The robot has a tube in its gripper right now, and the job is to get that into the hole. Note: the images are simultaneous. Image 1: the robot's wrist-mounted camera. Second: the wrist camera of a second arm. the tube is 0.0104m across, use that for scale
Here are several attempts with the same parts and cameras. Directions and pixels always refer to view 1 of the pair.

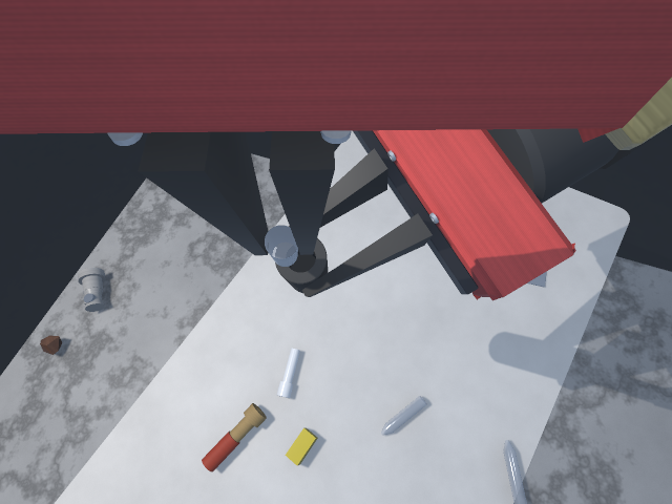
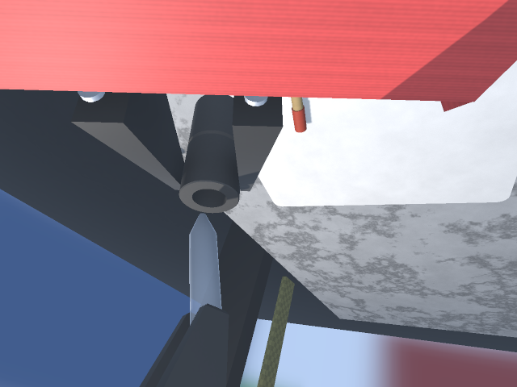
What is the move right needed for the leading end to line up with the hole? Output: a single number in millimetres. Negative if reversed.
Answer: +6
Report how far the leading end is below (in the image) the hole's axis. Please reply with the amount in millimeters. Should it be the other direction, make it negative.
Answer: 0
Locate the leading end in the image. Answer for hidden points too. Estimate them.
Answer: x=285, y=256
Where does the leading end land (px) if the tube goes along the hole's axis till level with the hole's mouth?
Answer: x=286, y=258
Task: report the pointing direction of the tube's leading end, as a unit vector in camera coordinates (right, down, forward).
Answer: [-0.11, 0.10, 0.99]

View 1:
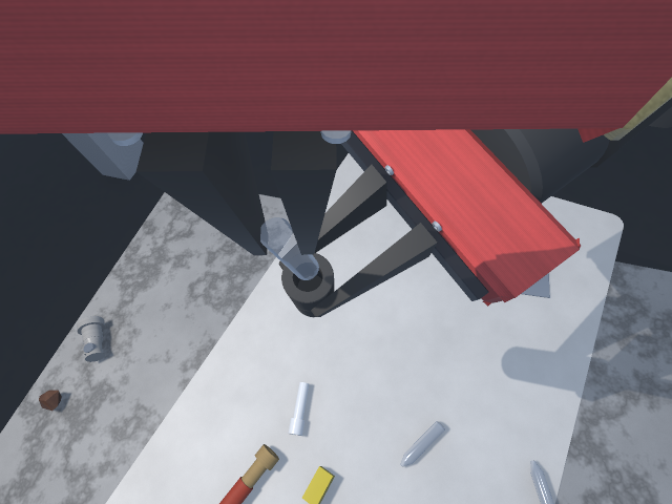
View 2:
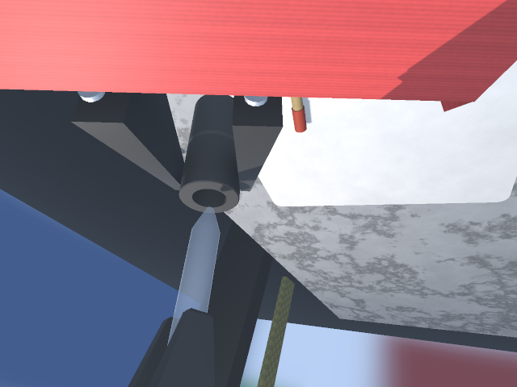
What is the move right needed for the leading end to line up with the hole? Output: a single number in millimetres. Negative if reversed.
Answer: -2
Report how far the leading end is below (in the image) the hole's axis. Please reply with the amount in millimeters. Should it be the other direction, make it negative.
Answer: 0
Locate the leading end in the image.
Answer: x=311, y=273
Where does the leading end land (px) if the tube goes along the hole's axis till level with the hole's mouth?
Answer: x=312, y=276
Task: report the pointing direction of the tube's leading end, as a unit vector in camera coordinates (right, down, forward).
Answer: [0.15, 0.29, 0.94]

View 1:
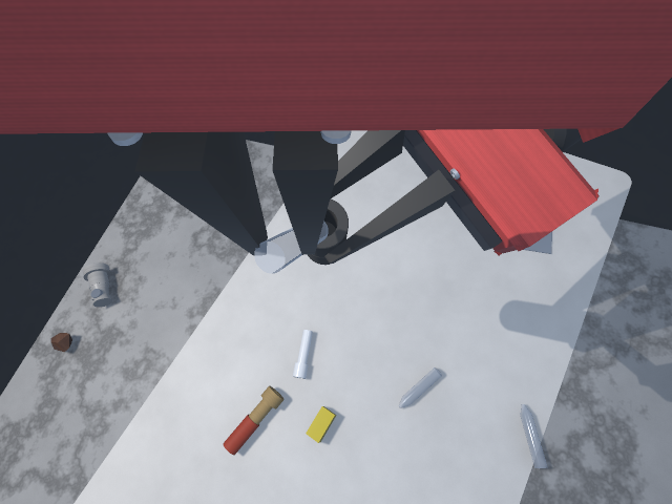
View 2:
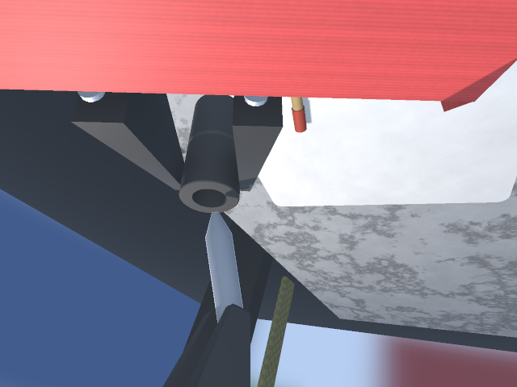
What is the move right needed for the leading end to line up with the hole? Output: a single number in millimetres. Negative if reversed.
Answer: -1
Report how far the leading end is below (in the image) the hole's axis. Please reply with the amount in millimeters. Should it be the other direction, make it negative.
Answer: +3
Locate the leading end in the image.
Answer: x=323, y=225
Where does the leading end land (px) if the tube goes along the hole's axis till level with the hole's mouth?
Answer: x=323, y=228
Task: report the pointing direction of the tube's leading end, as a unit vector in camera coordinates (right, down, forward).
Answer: [0.29, -0.25, 0.92]

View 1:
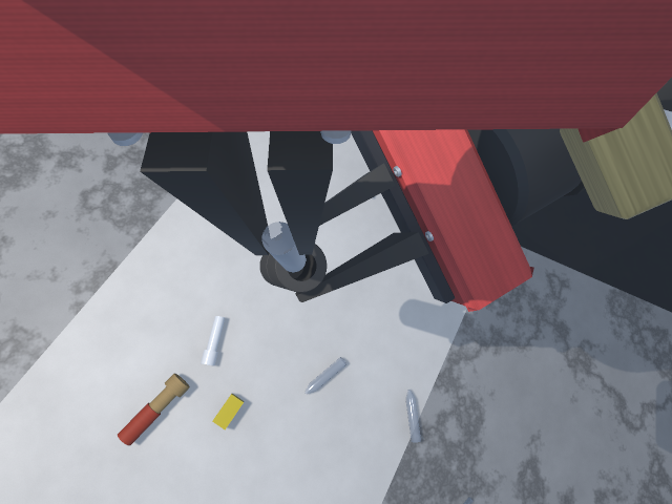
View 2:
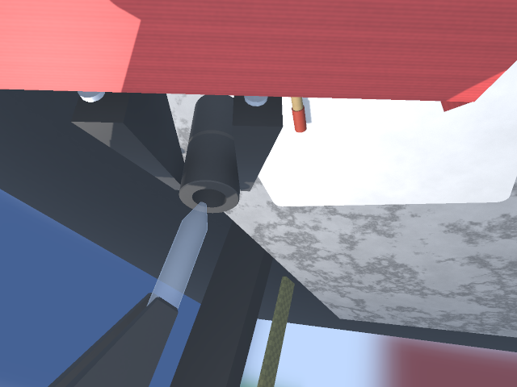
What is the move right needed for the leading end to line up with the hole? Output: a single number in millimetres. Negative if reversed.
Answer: +3
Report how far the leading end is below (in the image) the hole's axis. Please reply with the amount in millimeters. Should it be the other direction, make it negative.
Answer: -1
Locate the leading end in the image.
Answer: x=295, y=263
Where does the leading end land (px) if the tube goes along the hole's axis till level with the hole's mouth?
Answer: x=295, y=263
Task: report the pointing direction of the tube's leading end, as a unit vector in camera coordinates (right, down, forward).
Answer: [-0.01, 0.18, 0.98]

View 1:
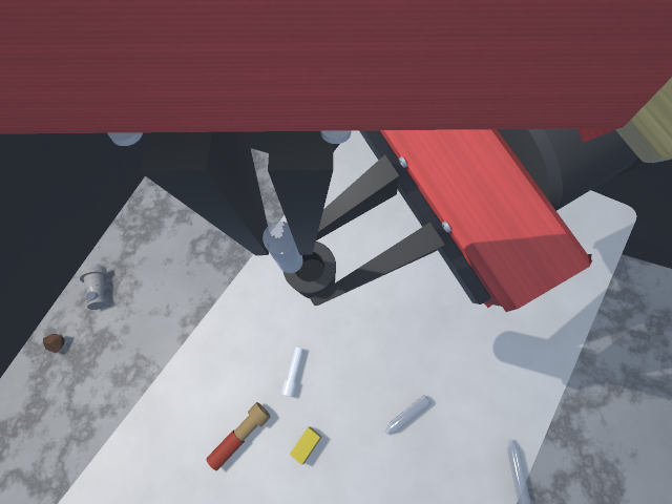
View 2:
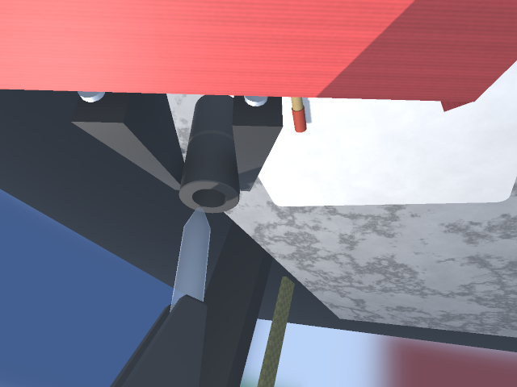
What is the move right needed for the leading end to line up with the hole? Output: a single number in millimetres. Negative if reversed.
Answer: +8
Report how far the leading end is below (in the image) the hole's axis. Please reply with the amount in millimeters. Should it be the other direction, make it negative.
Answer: -1
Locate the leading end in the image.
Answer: x=292, y=264
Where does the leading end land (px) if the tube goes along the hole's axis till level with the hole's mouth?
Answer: x=292, y=264
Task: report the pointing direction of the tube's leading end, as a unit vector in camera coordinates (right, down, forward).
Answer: [-0.04, 0.19, 0.98]

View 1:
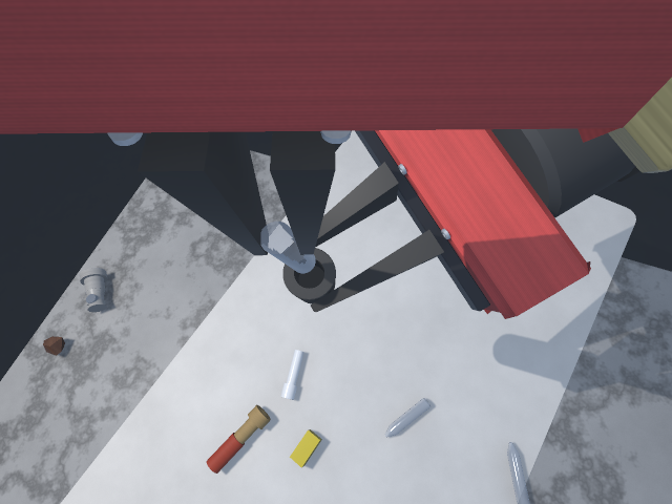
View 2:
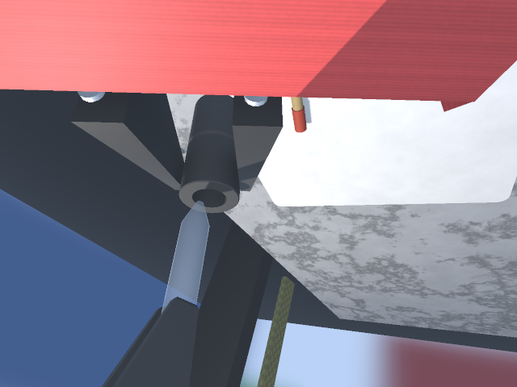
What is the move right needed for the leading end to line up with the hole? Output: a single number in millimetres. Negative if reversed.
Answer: +1
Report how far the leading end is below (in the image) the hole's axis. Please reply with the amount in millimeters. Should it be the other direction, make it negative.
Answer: -3
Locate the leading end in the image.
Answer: x=307, y=264
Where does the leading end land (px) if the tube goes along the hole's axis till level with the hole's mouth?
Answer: x=307, y=265
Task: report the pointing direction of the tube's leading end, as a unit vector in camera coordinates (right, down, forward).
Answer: [0.11, 0.19, 0.98]
